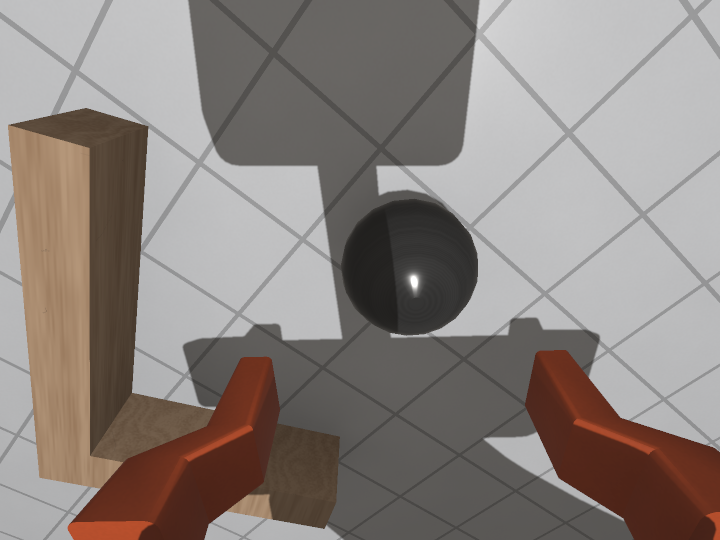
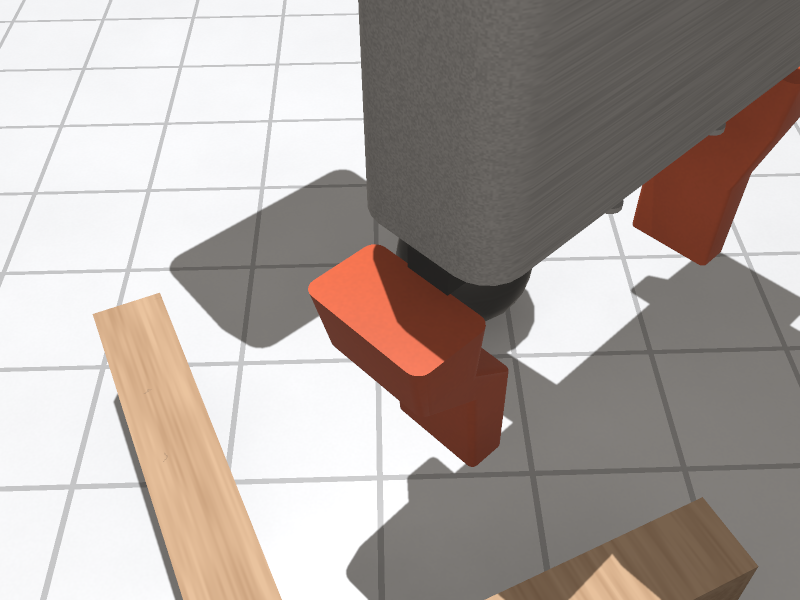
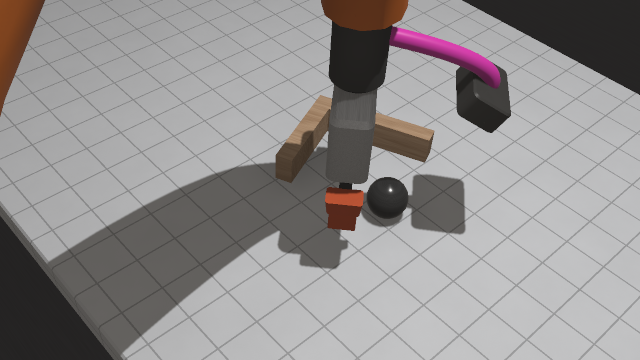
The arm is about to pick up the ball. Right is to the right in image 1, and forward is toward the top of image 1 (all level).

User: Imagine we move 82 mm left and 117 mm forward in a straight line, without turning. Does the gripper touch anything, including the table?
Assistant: Yes
